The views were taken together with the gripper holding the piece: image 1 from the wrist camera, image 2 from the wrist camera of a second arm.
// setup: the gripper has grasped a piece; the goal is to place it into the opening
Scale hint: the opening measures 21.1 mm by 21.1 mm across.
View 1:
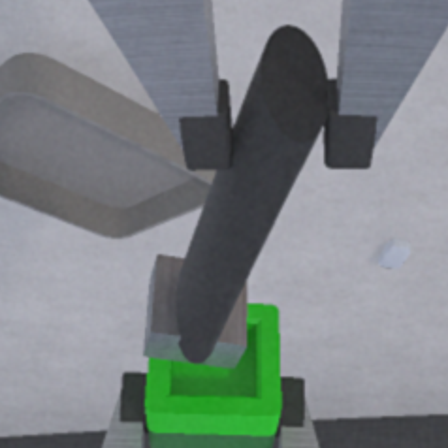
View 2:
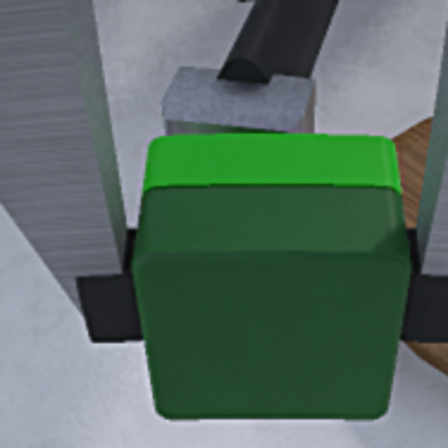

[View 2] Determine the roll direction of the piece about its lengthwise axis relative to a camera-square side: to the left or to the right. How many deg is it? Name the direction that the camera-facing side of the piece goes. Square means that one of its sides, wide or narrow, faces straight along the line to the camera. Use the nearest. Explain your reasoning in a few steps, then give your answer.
Across its tip, its midline runs from (170, 166) to (288, 179)
Square to the camera, that would run from (171, 152) to (285, 193)
So it's rolled about 18° to the left
Final answer: Left, 18°
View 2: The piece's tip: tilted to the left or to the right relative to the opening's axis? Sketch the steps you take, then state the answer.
Tip at (228, 172)
50 mm back along its center line: (294, 16)
If it were straight, that would be at (236, 14)
The difference has a component of 58.0 px to the right
At about 5.53 px/mm, that's 58.0 / 5.53 = 10.5 mm
Its rear end leans asin(10.5 / 50) = 12° that way, so its tip points to the left
Final answer: Left
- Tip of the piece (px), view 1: (188, 329)
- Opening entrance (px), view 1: (214, 355)
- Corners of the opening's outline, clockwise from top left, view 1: (173, 318), (257, 321), (257, 395), (169, 392)
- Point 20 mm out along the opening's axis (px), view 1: (217, 309)
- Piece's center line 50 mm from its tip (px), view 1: (248, 185)
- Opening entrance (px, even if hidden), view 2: (271, 223)
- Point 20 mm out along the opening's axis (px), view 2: (271, 141)
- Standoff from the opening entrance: 11.9 mm
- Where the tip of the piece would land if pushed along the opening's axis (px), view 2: (226, 222)
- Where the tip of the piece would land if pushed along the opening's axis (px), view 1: (188, 355)
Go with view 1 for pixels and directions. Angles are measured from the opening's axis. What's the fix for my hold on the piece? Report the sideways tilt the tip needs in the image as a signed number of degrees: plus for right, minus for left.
12°
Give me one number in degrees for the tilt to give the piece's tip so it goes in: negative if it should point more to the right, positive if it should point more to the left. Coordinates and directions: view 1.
-12°
